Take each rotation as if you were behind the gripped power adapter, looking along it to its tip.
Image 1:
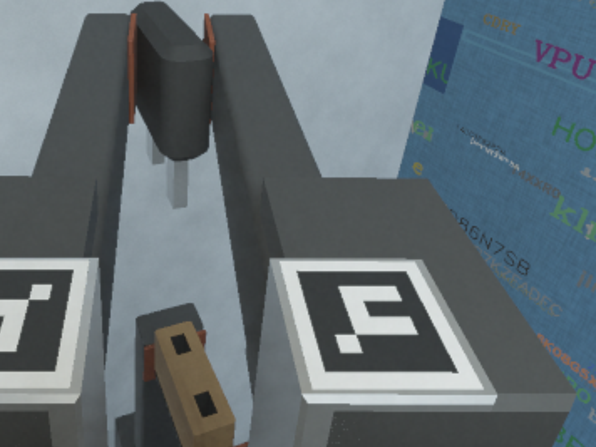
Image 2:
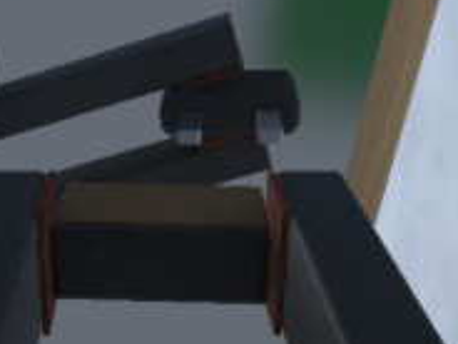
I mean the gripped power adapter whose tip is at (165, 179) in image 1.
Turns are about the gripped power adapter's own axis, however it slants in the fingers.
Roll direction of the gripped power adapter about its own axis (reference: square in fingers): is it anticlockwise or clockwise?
anticlockwise
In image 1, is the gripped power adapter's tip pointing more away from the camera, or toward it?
away
